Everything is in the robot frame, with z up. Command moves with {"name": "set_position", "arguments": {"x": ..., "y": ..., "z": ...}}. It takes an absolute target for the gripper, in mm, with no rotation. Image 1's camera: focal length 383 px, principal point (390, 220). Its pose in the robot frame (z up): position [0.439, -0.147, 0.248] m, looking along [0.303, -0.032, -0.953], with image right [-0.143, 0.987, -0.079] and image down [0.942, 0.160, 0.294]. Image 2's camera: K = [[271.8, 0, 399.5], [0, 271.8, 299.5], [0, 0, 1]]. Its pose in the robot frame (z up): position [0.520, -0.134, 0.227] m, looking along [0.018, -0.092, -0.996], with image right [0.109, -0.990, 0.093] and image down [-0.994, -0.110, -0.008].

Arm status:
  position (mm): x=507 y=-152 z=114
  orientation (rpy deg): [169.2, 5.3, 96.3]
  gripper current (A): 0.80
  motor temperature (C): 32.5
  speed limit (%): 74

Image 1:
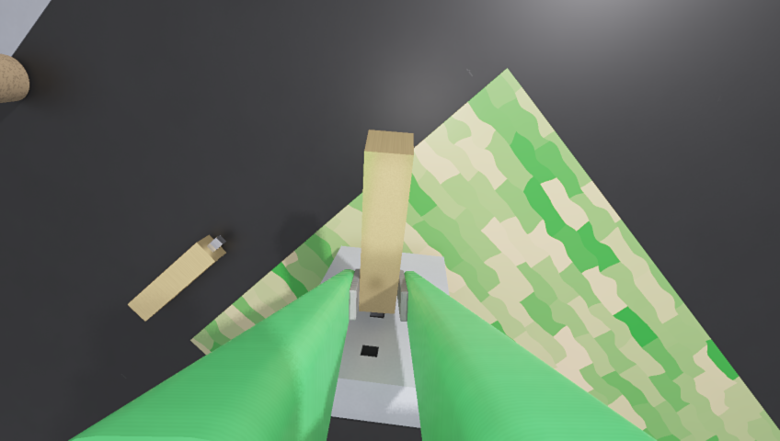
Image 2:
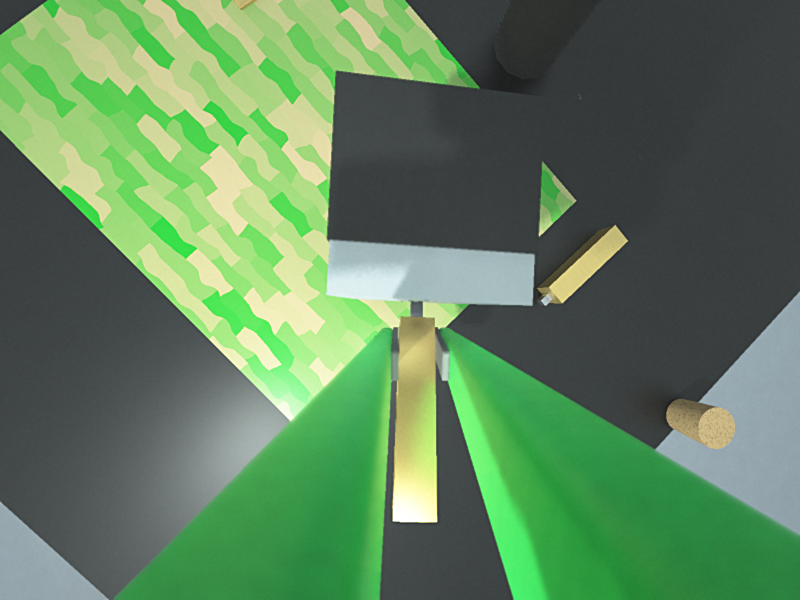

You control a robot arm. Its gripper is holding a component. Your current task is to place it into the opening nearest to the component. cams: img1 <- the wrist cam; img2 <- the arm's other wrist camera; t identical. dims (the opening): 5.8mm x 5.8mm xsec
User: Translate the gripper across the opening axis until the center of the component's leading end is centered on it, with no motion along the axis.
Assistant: {"name": "set_position", "arguments": {"x": 507, "y": -152, "z": 114}}
